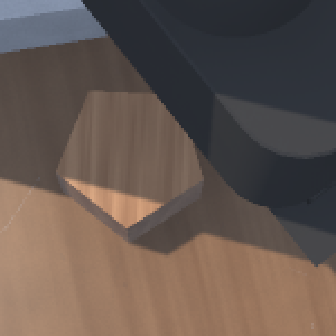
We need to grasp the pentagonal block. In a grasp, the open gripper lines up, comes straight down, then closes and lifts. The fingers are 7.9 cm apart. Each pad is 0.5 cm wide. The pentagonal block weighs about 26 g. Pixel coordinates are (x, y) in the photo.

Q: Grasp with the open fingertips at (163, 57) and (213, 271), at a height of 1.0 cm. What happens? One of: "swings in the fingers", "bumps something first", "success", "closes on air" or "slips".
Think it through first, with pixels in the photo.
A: Way in: clear.
The fingers overlap it by 1.7 cm from their tips.
Width at the pads: 3.2 cm
Once gripped, the pads press on it about 20° from head-on.
Weight: about 26 g
Center of mass: (131, 163), 2.0 cm horizontally from the middle of where it's gripped
The pads can hold that.
Answer: success
